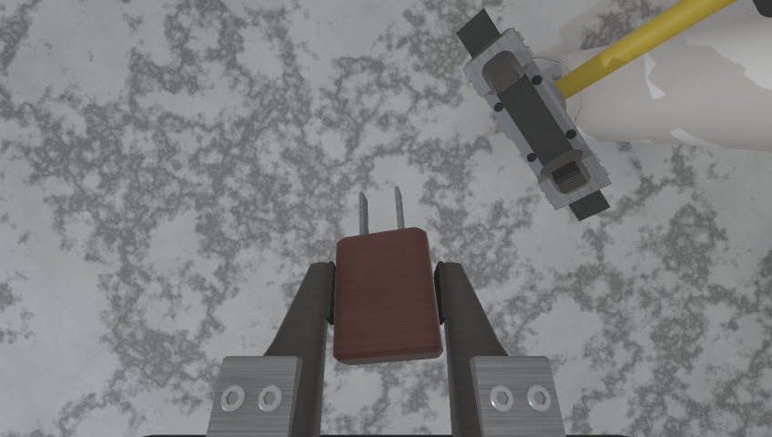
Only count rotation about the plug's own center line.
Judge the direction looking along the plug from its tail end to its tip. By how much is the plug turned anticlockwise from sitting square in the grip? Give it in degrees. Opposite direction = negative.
12.2

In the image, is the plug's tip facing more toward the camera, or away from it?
away

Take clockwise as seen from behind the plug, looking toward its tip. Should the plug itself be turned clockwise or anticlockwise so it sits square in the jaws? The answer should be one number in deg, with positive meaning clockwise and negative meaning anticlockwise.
12.2

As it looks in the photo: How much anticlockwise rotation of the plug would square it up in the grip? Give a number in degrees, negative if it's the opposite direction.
-12.2

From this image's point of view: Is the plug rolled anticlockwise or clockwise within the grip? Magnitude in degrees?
12.2° anticlockwise
